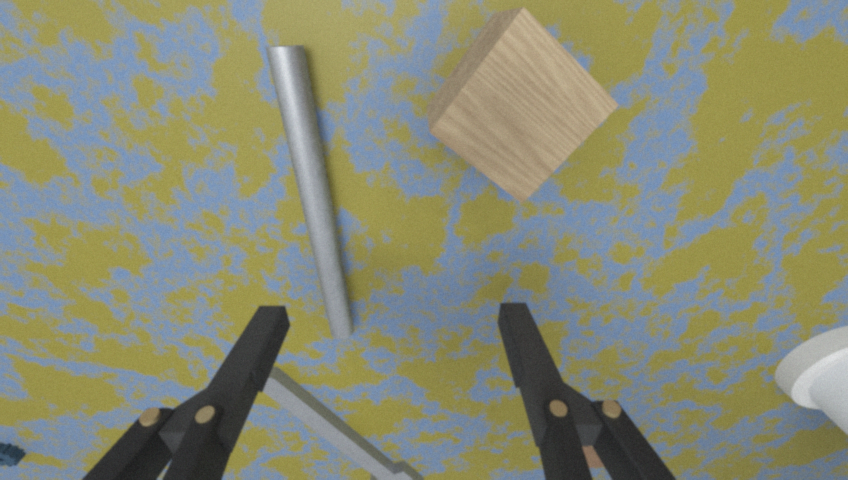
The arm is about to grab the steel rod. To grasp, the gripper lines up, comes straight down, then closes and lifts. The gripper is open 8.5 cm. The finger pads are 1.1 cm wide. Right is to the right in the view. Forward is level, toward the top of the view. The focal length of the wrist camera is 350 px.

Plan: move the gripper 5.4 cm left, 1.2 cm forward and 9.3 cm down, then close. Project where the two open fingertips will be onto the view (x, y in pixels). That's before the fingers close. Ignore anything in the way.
(242, 194) and (382, 193)

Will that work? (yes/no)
yes
